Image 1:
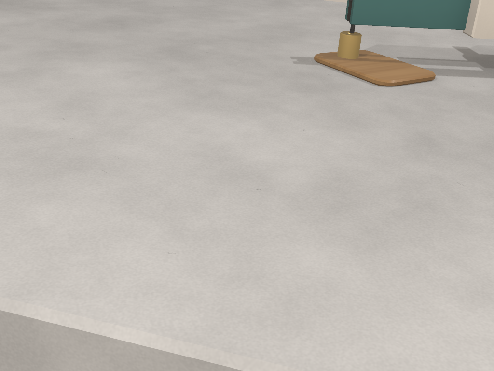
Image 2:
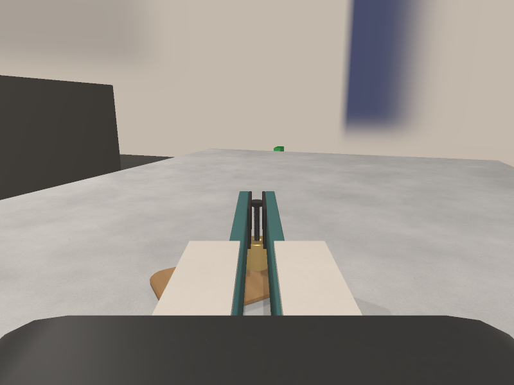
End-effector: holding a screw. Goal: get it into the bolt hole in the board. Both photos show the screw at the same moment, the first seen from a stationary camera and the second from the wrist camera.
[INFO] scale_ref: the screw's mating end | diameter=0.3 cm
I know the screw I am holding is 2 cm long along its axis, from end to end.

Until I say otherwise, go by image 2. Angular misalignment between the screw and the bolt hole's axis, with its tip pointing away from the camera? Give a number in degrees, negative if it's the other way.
0
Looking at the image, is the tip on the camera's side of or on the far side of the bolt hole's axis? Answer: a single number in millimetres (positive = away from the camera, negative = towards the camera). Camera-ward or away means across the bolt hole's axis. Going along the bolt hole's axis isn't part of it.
-0.5
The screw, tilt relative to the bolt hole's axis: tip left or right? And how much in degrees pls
0°
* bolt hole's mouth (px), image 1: [351, 33]
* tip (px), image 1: [351, 33]
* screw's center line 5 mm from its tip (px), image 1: [353, 24]
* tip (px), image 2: [256, 240]
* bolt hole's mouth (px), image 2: [257, 239]
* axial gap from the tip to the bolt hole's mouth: 0.2 mm
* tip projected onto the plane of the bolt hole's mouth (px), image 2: [256, 240]
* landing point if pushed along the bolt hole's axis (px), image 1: [351, 33]
